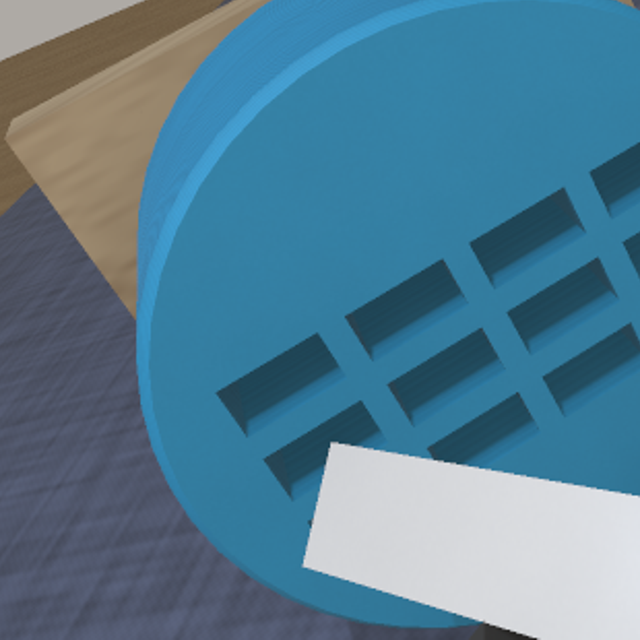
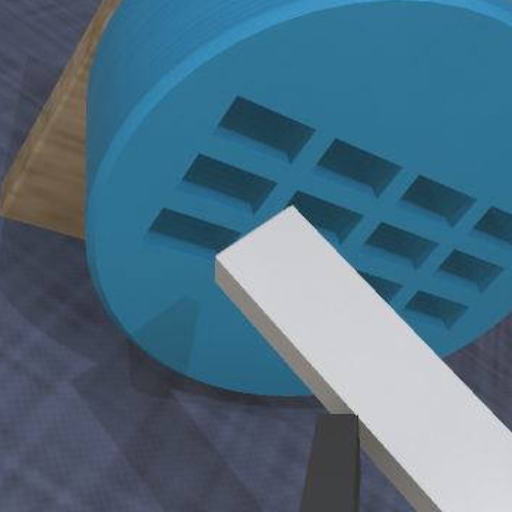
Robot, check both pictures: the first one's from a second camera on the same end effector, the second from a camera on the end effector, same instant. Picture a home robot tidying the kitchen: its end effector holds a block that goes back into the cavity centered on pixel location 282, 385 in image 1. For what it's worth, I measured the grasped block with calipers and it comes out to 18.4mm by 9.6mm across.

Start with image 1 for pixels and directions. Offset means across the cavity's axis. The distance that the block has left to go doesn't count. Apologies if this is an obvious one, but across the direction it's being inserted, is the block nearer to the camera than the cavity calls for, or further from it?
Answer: further
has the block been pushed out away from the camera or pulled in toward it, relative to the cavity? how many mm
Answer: pushed out away from the camera, 11.5 mm
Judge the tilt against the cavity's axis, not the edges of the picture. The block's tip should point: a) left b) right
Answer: b
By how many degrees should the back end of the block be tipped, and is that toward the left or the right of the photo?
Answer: 33°, toward the left.
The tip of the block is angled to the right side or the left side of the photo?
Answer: It is angled to the left side.
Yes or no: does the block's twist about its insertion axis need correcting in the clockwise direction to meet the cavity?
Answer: Yes
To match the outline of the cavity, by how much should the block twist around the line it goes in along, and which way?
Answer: Clockwise, 35°.
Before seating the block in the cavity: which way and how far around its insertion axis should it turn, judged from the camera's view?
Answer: clockwise 35°
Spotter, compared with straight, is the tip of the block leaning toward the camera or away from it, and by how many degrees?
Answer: Away from the camera, 13°
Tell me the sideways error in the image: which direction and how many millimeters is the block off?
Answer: Right, 3.7 mm
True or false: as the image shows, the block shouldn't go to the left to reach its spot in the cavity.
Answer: False
